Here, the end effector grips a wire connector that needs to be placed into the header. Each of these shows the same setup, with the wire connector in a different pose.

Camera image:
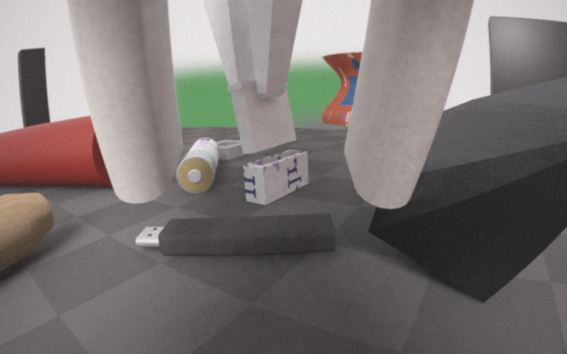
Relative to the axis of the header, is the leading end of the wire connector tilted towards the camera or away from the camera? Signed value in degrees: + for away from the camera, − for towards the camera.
-5.3
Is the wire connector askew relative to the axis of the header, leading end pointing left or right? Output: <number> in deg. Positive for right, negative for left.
+8.1
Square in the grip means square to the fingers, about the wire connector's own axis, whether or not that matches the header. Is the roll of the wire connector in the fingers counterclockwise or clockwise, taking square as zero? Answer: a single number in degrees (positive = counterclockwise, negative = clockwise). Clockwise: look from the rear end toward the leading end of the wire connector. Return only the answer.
0.0
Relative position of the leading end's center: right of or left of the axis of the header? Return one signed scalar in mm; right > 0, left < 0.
-2
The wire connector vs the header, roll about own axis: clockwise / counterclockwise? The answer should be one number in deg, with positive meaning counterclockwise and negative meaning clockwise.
+0.7
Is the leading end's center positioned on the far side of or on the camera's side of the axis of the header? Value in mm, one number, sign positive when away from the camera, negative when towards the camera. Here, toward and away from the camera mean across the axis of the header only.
+1
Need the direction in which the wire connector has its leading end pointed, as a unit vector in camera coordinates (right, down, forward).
[0.20, 0.96, 0.18]
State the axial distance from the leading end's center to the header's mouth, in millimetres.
4 mm

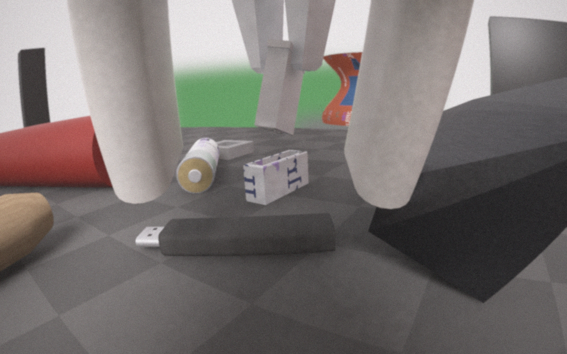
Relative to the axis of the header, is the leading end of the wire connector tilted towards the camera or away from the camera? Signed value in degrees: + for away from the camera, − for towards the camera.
-9.7
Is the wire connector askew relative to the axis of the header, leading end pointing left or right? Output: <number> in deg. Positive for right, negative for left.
-12.8
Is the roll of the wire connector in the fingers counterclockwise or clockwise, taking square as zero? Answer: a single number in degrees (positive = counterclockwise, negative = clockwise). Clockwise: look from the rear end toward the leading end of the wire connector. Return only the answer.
+22.5
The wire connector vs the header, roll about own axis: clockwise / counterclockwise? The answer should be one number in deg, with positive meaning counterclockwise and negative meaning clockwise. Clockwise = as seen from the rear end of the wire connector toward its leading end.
+21.9
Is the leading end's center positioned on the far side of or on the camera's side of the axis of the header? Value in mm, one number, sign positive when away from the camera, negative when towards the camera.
-18
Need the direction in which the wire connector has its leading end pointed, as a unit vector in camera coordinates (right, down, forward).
[-0.17, 0.98, 0.09]
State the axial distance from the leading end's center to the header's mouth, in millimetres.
11 mm

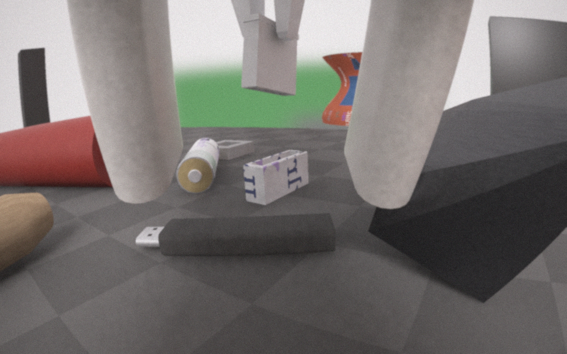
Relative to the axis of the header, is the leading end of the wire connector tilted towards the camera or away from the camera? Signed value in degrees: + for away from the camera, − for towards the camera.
-6.6
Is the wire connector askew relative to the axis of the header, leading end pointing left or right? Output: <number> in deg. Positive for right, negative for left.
-5.1
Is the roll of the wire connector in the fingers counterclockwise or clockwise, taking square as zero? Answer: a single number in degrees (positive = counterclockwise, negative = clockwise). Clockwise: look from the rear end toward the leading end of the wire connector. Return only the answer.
-10.9
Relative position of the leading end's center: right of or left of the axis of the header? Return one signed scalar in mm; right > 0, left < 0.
-1
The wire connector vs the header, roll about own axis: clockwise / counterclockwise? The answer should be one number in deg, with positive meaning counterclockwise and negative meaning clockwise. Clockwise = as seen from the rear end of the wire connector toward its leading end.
+4.2
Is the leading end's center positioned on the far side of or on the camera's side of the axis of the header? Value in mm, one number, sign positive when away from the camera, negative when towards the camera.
-3
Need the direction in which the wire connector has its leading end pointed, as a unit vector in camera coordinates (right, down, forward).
[-0.03, 0.99, 0.15]
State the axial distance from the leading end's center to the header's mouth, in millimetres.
23 mm

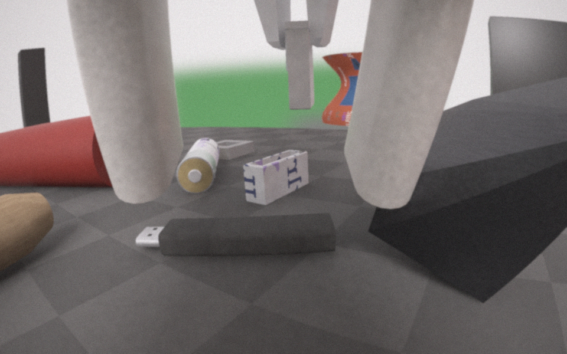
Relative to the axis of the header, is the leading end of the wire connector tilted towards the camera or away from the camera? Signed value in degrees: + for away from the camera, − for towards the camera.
+0.8
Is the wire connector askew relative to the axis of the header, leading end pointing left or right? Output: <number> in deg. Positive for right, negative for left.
-0.7
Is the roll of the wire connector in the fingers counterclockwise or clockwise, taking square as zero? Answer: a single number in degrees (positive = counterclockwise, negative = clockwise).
+12.3
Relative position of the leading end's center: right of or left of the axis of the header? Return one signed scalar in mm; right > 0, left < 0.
+9
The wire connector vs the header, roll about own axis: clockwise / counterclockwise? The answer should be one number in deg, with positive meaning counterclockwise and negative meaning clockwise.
+27.1
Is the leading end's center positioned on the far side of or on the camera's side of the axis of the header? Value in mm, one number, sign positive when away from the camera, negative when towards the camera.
-15
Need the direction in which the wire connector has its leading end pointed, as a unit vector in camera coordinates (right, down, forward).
[0.04, 0.96, 0.28]
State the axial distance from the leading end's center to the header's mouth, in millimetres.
18 mm

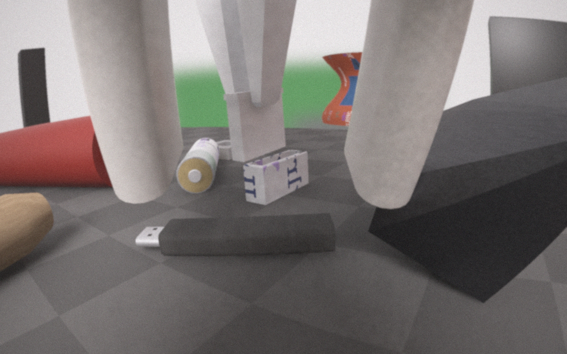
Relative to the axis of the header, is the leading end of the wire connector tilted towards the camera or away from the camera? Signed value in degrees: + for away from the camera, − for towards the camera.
+2.0
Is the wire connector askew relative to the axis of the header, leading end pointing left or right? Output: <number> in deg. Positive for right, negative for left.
+1.4
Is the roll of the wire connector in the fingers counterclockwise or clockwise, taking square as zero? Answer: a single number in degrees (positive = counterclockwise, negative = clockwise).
0.0
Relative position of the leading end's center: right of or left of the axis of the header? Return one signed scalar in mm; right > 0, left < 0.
-6
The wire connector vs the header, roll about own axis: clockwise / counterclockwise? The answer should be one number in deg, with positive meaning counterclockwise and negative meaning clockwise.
0.0
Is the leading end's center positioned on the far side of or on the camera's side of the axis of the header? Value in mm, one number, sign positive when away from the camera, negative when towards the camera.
+5
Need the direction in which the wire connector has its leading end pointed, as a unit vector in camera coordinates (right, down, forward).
[0.07, 0.95, 0.30]
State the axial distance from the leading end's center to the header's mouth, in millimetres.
1 mm

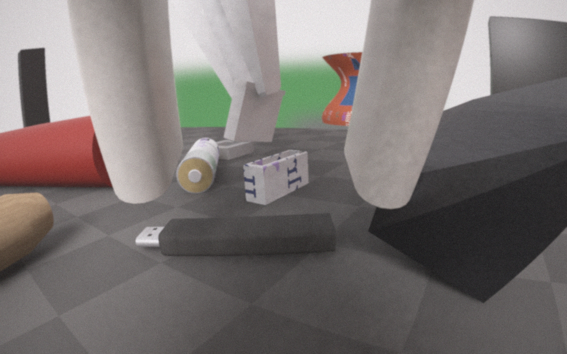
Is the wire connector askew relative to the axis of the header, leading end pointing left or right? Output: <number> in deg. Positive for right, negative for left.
-16.9
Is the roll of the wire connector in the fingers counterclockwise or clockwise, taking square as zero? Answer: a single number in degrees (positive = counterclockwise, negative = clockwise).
+4.5
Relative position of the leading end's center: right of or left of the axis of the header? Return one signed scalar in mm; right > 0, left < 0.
-10
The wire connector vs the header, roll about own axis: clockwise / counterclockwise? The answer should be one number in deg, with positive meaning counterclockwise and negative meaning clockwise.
0.0
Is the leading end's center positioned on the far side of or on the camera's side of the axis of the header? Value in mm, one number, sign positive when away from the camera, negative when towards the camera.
+20
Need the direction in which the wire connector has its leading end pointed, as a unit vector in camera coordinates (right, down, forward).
[-0.24, 0.94, 0.25]
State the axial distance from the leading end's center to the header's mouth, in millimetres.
4 mm
